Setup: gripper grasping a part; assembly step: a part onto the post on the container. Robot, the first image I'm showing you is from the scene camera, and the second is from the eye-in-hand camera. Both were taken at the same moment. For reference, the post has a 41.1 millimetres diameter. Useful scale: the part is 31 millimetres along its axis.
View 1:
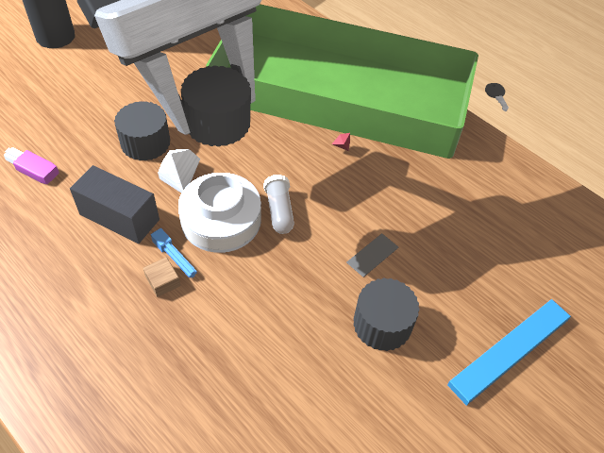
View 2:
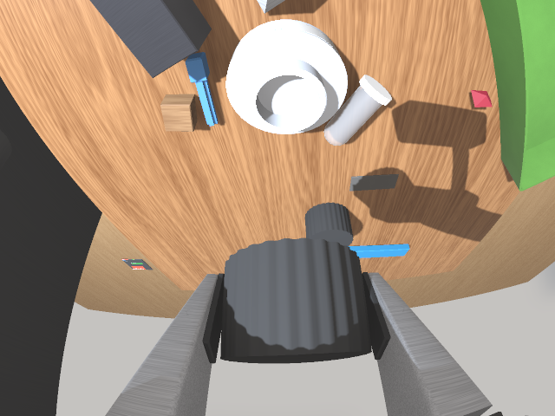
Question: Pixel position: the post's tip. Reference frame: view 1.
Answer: [218, 191]

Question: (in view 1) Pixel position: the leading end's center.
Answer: [217, 122]

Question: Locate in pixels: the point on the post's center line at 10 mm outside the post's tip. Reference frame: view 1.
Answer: [217, 183]

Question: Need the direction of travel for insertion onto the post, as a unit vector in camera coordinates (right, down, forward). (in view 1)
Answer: [-0.04, 0.59, 0.81]

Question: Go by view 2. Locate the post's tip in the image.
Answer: [288, 103]

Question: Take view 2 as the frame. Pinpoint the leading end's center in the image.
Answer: [292, 269]

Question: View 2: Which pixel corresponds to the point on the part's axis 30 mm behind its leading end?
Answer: [296, 356]

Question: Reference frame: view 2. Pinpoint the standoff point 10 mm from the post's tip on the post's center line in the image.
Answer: [288, 113]

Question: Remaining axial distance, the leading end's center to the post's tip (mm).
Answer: 87.0 mm

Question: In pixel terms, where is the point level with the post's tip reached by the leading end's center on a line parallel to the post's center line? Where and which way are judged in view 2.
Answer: [286, 117]

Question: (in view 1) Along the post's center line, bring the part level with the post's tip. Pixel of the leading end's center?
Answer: [224, 198]

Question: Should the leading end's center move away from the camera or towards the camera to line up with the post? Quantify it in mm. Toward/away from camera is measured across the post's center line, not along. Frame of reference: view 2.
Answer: Towards, 9.5 mm

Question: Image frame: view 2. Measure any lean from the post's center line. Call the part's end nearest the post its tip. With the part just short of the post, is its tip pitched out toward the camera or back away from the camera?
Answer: Out toward the camera

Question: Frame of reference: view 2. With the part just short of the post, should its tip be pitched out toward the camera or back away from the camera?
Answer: Back away from the camera
